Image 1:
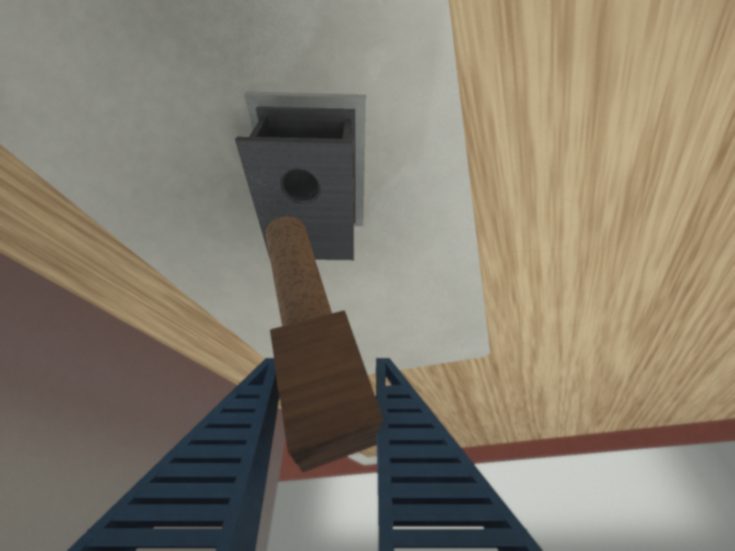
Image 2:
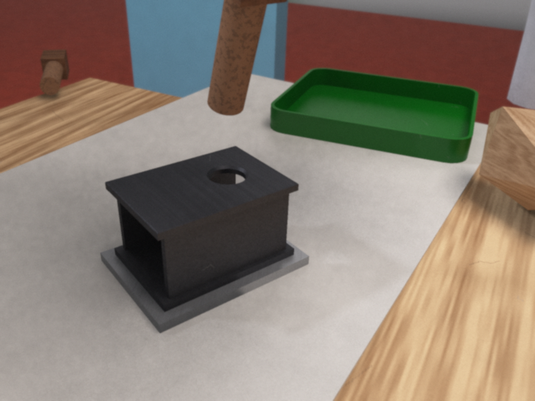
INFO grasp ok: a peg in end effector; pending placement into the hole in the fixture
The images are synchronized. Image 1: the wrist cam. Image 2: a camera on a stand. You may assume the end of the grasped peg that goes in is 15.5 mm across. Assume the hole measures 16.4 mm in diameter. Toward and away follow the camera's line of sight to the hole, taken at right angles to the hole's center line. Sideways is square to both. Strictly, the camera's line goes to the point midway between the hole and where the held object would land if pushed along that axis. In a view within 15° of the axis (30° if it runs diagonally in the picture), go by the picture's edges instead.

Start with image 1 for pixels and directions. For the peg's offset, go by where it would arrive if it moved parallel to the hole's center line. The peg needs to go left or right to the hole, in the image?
Right

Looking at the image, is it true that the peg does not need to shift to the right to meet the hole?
No

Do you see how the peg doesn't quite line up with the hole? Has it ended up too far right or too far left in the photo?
It's ended up too far left.

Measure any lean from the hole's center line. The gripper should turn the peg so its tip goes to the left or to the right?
So the tip goes to the right.
